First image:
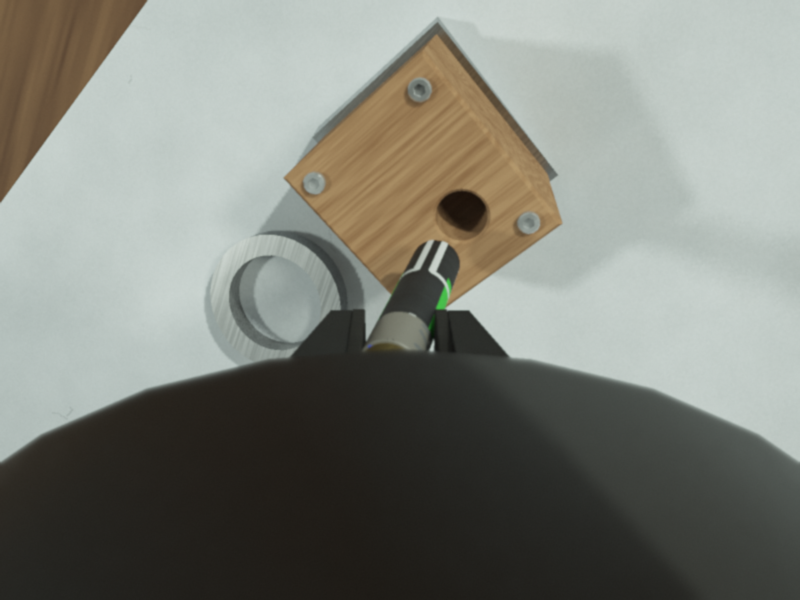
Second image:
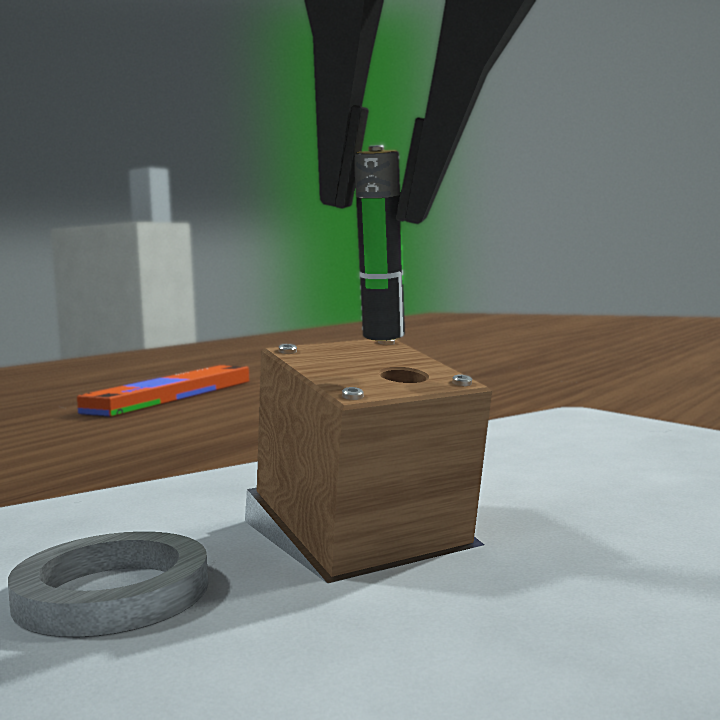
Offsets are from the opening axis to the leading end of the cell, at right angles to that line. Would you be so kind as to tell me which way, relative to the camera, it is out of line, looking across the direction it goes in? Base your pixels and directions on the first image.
Away from the camera
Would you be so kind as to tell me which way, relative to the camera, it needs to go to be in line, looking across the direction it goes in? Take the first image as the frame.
Toward the camera
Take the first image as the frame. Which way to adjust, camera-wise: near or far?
Near.
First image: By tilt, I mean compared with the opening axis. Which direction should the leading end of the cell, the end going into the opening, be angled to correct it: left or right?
left
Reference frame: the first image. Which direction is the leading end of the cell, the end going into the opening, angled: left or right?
right
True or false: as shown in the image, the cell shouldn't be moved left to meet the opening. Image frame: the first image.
True
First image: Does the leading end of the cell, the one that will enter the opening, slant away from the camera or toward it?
toward
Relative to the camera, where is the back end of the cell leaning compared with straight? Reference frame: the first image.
Away from the camera
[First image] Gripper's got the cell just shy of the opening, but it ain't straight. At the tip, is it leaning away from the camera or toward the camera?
Toward
